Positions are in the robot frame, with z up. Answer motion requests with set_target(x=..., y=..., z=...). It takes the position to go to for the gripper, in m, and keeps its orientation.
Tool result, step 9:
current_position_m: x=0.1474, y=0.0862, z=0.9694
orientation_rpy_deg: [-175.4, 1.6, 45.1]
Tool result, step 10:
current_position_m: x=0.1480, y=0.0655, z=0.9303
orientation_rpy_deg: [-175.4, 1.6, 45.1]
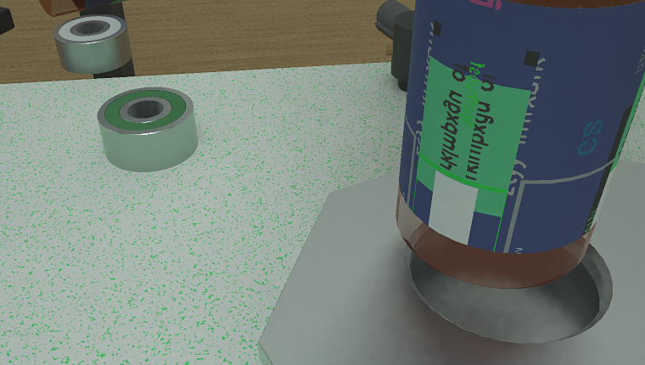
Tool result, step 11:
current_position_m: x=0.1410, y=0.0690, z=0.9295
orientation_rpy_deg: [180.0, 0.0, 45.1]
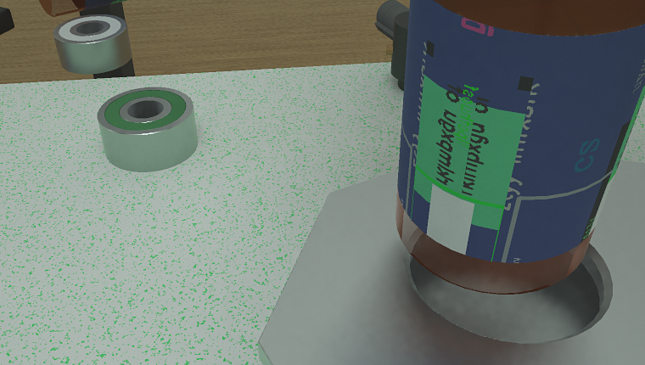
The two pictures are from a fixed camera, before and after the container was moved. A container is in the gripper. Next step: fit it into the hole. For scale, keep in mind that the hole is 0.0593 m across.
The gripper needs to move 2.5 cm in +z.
set_target(x=0.1410, y=0.0690, z=0.9545)
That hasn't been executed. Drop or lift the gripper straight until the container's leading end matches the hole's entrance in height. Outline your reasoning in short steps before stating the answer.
Now at x=0.1410, y=0.0690, z=0.9295
Move by x=0.0000, y=0.0000, z=-0.0118
x: 0.1410 + 0.0000 = 0.1410
y: 0.0690 + 0.0000 = 0.0690
z: 0.9295 - 0.0118 = 0.9177
Final answer: set_target(x=0.1410, y=0.0690, z=0.9177)
